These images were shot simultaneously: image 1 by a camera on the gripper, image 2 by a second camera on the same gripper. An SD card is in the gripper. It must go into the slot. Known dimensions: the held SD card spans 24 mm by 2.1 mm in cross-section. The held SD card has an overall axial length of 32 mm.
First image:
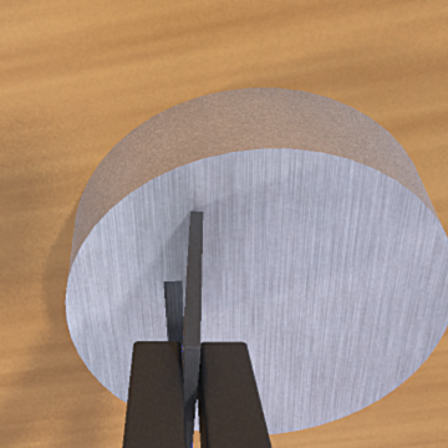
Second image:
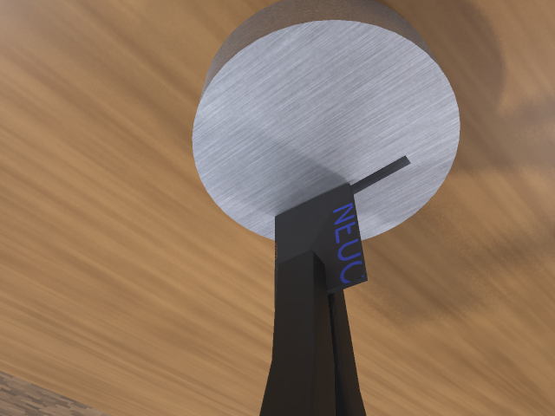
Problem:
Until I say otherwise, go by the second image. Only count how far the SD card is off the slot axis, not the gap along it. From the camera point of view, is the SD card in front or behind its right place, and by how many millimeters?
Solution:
Behind, 3.6 mm
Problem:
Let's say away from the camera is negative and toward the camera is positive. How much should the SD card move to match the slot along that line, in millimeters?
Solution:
+3.6 mm
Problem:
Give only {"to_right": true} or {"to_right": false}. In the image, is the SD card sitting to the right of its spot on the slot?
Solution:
{"to_right": false}
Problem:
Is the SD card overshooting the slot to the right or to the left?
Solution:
left
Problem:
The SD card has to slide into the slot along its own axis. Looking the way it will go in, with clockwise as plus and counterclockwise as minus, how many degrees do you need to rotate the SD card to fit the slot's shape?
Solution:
-5°
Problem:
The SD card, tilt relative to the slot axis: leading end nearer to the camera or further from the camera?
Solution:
nearer
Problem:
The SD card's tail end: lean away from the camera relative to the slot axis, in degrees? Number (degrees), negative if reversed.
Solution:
4
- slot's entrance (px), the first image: (175, 332)
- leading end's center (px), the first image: (192, 268)
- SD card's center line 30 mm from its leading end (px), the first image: (188, 399)
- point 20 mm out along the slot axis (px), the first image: (178, 418)
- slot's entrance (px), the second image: (366, 182)
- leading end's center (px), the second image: (312, 201)
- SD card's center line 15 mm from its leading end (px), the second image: (315, 241)
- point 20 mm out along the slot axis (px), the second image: (378, 231)
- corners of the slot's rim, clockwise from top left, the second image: (325, 199), (405, 155), (411, 163), (331, 206)
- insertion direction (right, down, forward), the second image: [0.00, -0.65, 0.76]
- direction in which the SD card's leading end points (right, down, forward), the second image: [0.00, -0.70, 0.72]
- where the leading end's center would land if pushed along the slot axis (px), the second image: (312, 200)
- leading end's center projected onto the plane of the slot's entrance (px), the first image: (192, 266)
